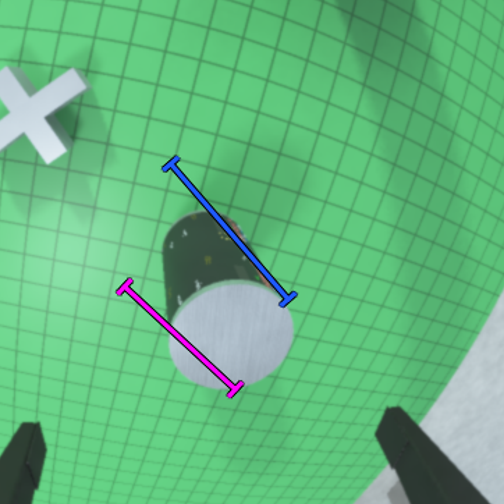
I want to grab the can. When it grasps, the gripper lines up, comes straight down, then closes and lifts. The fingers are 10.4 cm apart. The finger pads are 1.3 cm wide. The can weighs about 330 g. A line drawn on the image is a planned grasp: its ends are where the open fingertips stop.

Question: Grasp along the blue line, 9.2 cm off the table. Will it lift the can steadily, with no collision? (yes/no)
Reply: no
